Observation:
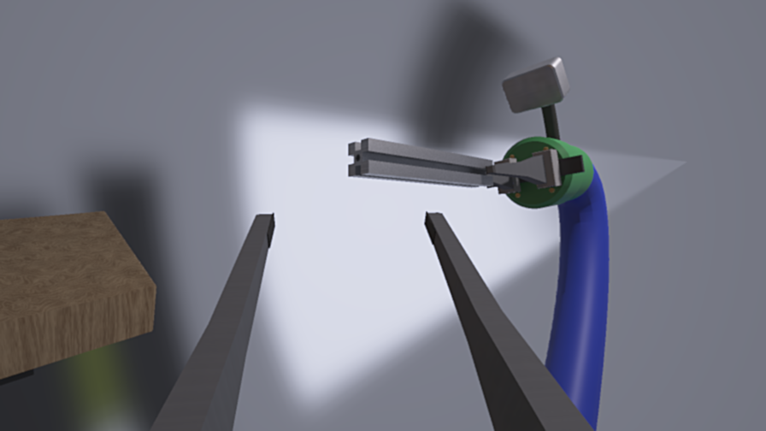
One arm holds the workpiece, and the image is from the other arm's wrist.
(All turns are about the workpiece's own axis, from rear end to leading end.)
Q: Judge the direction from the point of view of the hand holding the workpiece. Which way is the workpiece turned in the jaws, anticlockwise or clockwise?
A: anticlockwise
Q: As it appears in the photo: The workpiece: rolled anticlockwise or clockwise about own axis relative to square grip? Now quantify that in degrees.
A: clockwise, 5°
